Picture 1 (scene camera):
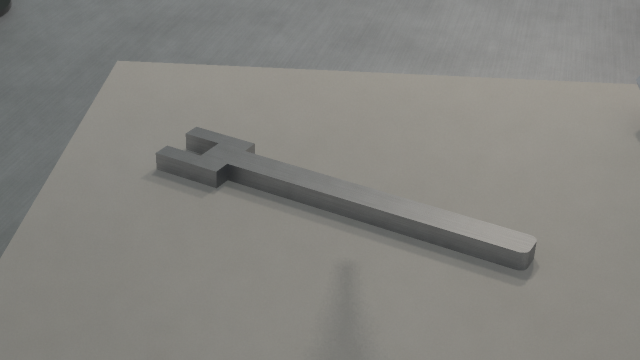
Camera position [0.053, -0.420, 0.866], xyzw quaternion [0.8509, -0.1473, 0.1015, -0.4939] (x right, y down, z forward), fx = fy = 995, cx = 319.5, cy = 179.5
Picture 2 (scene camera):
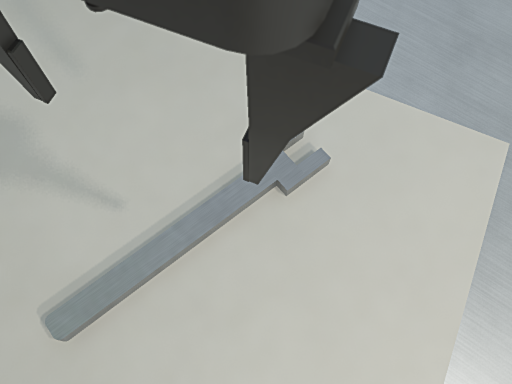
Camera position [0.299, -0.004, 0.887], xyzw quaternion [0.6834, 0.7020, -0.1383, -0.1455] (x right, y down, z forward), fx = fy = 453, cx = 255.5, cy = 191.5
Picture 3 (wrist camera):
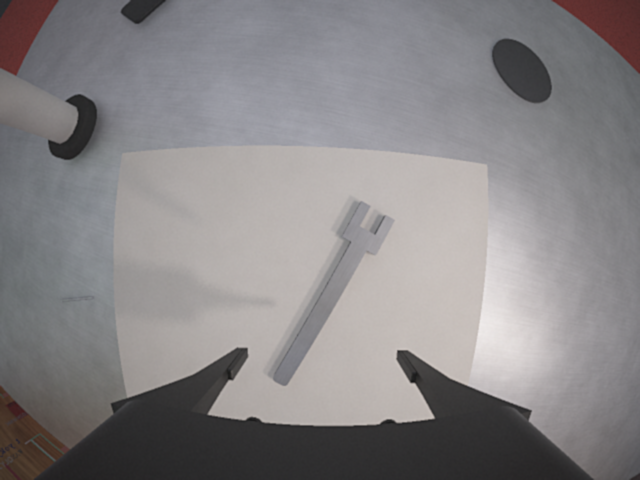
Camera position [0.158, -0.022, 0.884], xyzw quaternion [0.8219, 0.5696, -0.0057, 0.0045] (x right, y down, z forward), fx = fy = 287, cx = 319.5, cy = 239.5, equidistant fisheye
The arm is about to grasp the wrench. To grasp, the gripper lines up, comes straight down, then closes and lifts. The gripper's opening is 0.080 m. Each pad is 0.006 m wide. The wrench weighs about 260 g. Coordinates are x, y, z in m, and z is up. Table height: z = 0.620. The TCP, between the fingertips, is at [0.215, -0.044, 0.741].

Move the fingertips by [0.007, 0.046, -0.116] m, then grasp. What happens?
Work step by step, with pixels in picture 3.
Open fingertips: [329, 296] and [413, 295]
Their height above the table: 0.005 m
Way in: a finger hits the wrench at [328, 294].
Answer: A finger hits the wrench on the way in.

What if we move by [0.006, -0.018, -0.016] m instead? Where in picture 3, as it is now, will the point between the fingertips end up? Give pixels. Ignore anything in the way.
[297, 363]

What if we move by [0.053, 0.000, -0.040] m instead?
[348, 396]

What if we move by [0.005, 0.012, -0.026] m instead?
[343, 340]

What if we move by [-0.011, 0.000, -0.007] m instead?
[315, 334]

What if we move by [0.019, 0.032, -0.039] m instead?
[377, 341]

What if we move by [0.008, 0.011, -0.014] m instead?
[345, 352]

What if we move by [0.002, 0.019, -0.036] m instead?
[350, 328]

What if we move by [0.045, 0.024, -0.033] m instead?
[378, 380]
